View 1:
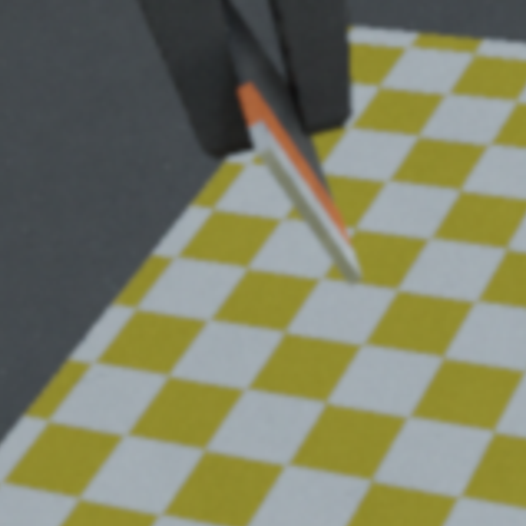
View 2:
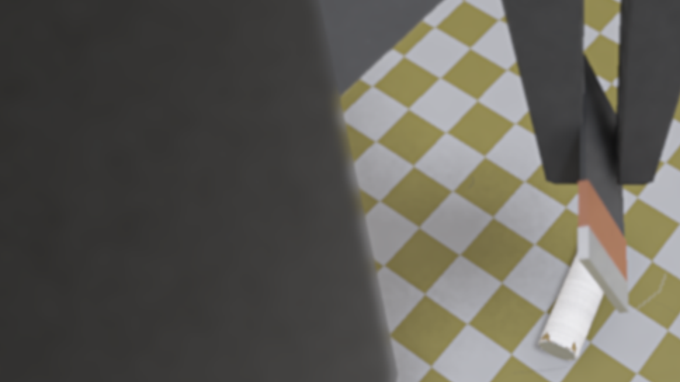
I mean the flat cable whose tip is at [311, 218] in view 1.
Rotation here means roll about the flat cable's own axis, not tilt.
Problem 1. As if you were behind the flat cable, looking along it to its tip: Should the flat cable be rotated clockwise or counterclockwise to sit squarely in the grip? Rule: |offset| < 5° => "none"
Counterclockwise

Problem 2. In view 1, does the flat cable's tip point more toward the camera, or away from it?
Toward

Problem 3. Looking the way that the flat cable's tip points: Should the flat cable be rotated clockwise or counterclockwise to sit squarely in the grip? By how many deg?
Counterclockwise, 18°
